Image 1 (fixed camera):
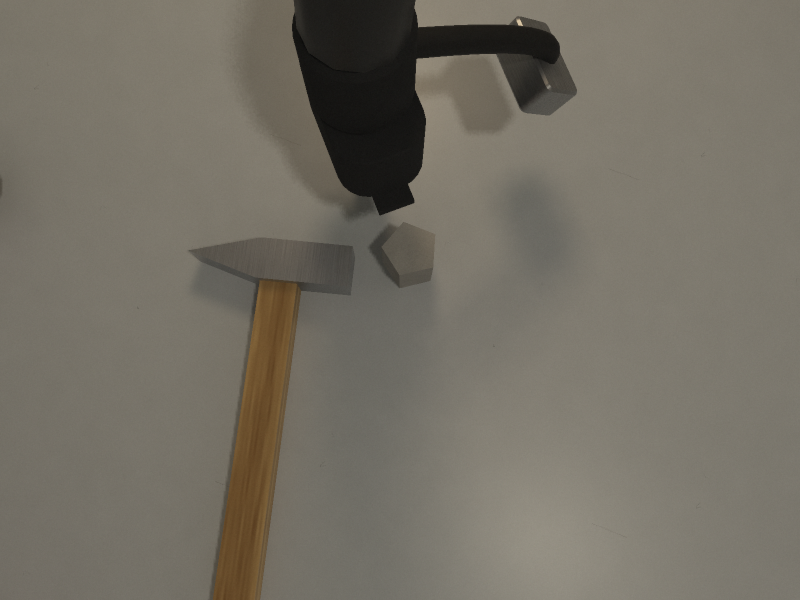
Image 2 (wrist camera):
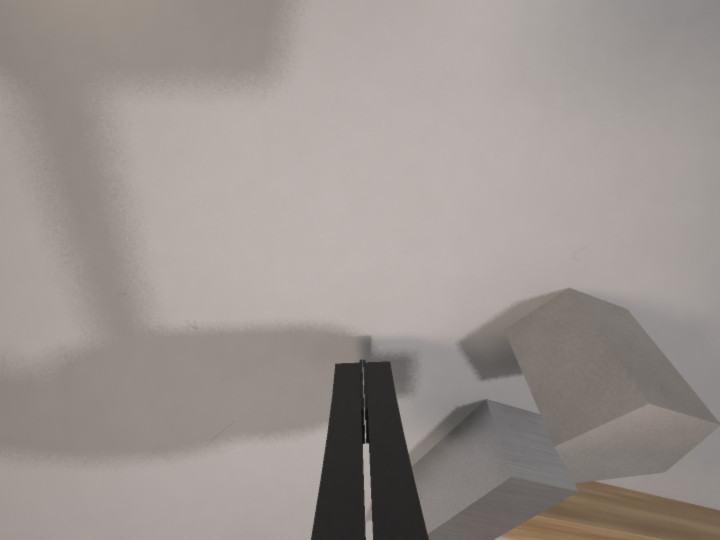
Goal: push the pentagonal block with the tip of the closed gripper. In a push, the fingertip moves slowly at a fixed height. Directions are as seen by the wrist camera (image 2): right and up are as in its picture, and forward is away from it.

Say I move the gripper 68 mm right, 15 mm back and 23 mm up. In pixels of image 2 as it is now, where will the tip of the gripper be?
(629, 305)

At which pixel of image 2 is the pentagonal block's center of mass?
(592, 382)

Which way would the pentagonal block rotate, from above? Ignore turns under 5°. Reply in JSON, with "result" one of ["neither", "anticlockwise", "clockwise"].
{"result": "clockwise"}

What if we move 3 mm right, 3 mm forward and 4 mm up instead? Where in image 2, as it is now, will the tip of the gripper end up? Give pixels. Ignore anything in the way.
(371, 362)
